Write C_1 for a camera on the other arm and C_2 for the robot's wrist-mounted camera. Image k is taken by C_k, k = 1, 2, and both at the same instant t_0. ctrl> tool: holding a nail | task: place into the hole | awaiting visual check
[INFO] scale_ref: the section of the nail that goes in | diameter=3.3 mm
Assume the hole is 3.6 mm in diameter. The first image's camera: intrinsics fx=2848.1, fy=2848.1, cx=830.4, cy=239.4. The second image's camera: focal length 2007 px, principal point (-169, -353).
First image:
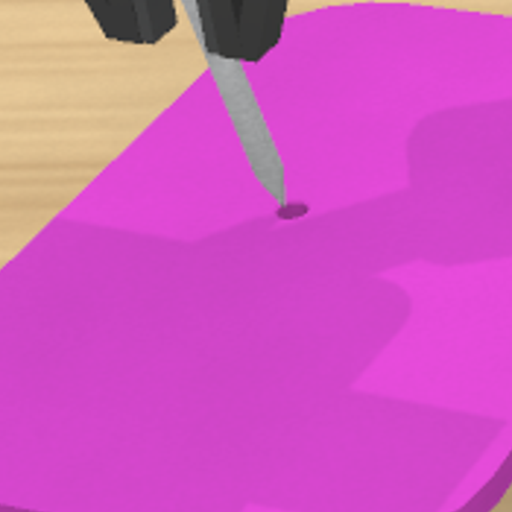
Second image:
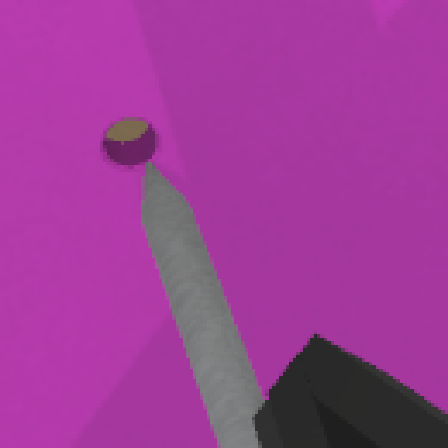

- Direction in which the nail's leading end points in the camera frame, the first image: [0.19, 0.75, 0.63]
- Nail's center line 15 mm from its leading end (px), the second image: (207, 327)
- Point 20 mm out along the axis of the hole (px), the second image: (182, 321)
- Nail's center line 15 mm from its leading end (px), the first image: (240, 101)
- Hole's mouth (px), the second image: (131, 144)
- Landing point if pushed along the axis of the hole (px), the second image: (145, 154)
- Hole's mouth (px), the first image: (291, 209)

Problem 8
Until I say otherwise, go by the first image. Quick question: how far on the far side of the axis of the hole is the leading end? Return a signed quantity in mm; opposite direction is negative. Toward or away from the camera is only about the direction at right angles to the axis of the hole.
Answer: -0.9
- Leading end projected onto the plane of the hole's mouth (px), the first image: (285, 214)
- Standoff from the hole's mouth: 1.3 mm

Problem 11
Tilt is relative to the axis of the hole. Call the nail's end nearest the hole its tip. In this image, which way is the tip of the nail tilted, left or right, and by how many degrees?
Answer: Right, 9 degrees

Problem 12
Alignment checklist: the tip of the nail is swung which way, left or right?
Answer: right

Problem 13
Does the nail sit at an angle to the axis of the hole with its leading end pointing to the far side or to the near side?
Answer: Far side

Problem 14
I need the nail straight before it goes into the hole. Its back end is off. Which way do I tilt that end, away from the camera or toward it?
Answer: Away from the camera.
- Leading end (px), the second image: (148, 165)
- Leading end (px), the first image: (283, 204)

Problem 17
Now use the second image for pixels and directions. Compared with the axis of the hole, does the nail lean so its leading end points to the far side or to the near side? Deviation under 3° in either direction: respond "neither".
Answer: Near side

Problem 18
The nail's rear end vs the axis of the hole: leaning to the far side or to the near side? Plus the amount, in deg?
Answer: 10° to the far side

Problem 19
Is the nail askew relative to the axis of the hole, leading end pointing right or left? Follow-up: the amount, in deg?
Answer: 2° left

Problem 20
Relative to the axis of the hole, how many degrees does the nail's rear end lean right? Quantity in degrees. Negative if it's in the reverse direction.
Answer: +2
